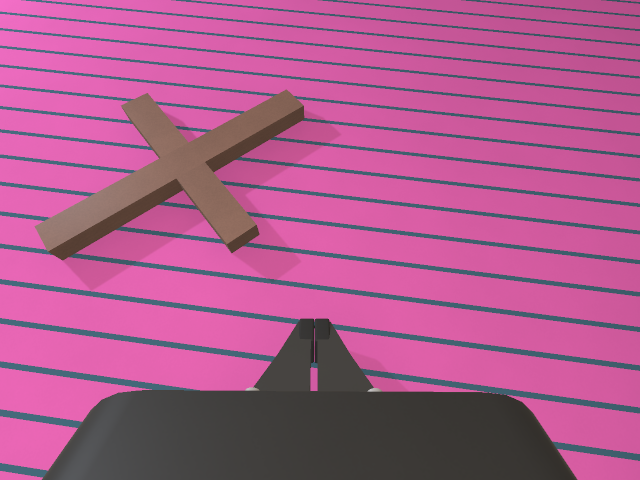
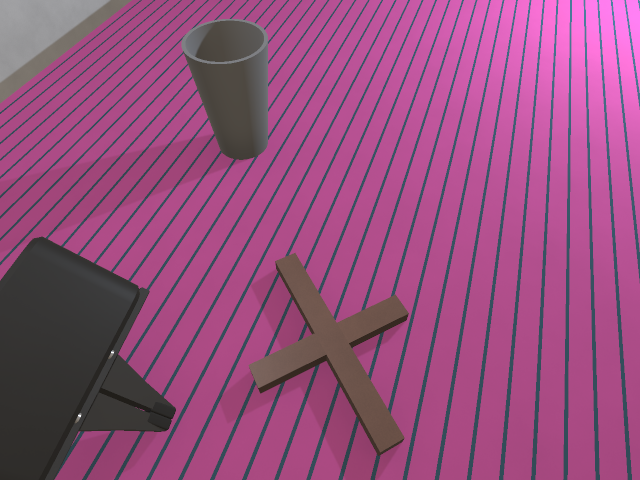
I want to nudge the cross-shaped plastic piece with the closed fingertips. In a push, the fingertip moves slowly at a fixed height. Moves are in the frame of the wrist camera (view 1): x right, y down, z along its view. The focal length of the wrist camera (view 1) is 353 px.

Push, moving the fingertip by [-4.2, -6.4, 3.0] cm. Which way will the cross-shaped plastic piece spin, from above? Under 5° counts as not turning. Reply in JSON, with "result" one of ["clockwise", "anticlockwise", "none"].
{"result": "anticlockwise"}
